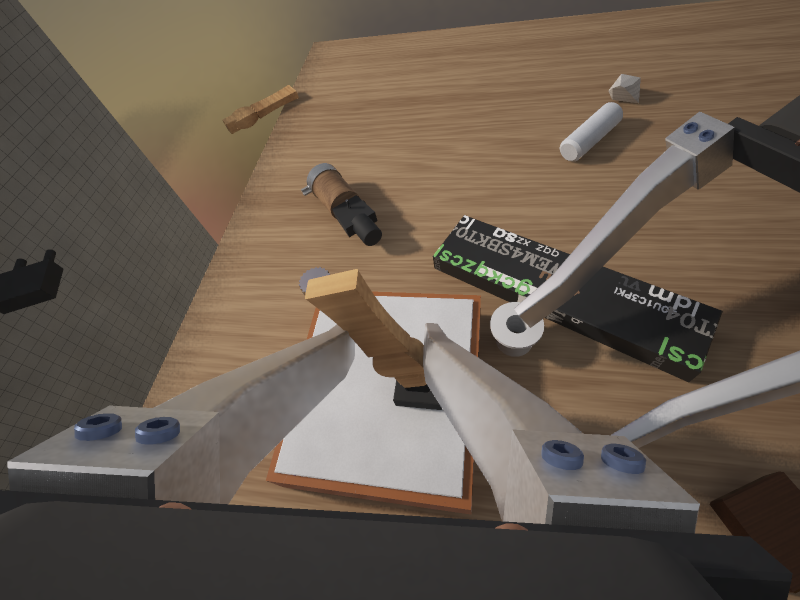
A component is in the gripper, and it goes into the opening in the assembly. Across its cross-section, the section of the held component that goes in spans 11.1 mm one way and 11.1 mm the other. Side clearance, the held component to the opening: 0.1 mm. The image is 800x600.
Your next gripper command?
Swing the component's top 12° right and 5° toward the camera, pivoting on its tip. Roll it 6° clockwise, as seen from its top. Move the component 1 mm right and 2 mm away from the camera. Then slide it straight in.
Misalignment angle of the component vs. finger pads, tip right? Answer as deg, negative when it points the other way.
+23
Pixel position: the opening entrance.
(419, 379)
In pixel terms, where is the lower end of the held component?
(415, 375)
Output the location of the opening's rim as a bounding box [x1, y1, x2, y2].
[405, 367, 432, 392]
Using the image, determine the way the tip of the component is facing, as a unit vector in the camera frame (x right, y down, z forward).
[0.37, 0.51, 0.77]
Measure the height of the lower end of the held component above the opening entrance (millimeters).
12 mm
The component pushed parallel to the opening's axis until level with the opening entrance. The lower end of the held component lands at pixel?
(418, 384)
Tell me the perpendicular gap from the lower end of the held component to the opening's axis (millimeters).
3 mm
